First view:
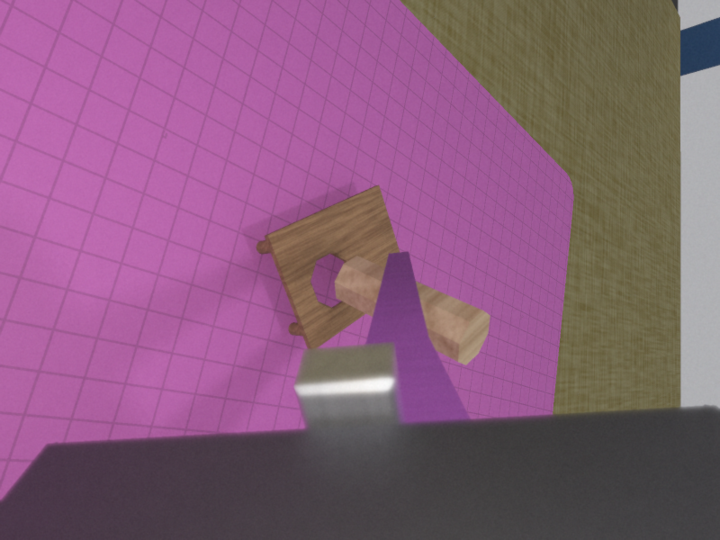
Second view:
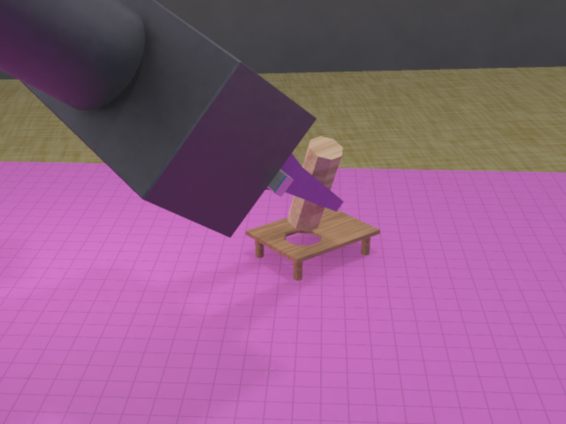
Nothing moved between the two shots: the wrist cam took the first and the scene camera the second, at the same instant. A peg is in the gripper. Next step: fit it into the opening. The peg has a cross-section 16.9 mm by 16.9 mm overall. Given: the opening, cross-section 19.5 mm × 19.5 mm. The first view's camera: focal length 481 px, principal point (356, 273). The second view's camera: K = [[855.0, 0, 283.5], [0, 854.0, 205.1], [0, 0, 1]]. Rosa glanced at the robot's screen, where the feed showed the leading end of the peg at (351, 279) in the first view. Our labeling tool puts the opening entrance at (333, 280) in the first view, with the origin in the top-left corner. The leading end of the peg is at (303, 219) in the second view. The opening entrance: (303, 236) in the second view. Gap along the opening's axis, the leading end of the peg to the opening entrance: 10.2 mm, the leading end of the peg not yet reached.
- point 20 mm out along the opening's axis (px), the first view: (371, 279)
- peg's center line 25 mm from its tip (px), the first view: (405, 305)
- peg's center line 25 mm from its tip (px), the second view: (314, 186)
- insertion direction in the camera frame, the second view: [0.00, 0.92, 0.39]
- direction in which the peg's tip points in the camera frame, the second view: [-0.21, 0.72, 0.66]
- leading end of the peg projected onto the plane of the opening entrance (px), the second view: (303, 236)
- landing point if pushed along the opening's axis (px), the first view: (333, 280)
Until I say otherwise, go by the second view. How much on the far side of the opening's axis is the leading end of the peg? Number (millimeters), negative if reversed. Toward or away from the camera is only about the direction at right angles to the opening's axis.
0
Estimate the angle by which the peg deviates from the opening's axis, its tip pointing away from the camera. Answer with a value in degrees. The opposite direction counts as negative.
19
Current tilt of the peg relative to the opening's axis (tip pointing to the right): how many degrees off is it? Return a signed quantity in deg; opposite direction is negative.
-12
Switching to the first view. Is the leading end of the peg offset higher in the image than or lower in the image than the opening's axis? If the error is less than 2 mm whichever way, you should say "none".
none
